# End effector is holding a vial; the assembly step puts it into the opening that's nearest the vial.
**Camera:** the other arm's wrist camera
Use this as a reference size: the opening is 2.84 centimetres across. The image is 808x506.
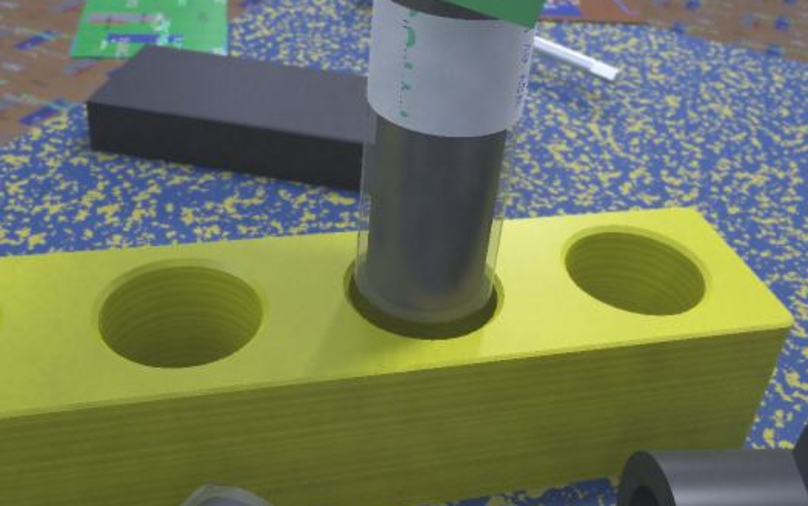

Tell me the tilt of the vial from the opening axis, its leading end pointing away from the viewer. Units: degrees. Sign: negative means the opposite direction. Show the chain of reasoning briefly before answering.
If it were straight, the vial would be seen about 53° from end-on
It's seen about 53° from end-on
Its upper end leans 53 - 53 = 0°
Answer: 0
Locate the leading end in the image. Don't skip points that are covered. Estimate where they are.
[423, 282]
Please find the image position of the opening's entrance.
[424, 286]
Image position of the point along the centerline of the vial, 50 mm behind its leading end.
[452, 35]
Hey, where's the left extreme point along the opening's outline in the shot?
[349, 277]
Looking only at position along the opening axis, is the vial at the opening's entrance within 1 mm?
yes
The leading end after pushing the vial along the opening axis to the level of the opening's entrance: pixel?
[423, 283]
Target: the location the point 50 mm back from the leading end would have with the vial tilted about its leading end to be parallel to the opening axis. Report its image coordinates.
[452, 35]
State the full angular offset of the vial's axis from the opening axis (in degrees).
0°
